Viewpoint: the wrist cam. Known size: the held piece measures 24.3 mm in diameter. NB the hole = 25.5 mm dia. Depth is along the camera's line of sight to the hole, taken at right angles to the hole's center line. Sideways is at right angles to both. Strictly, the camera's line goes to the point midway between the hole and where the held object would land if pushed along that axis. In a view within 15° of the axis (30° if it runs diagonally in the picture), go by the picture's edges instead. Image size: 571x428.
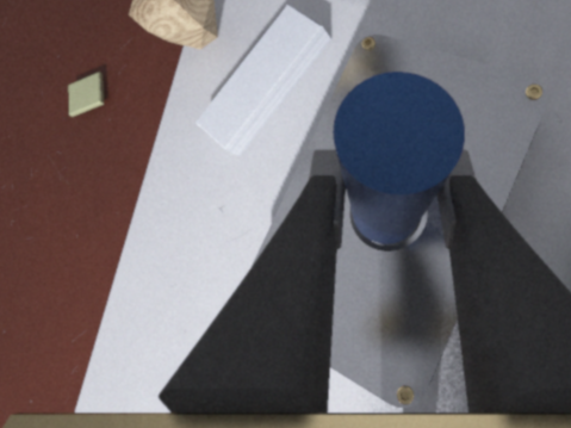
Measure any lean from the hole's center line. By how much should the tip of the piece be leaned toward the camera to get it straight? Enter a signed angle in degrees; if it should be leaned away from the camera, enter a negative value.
11.7°

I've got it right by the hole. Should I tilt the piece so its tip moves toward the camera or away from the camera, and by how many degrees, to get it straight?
Tip toward the camera, 11.7°

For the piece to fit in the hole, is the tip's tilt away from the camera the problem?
Yes

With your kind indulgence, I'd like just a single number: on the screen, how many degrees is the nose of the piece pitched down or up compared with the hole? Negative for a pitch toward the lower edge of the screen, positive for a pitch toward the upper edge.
-10.8°

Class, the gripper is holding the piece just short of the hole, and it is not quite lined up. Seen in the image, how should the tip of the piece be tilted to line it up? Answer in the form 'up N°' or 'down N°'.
up 10.8°
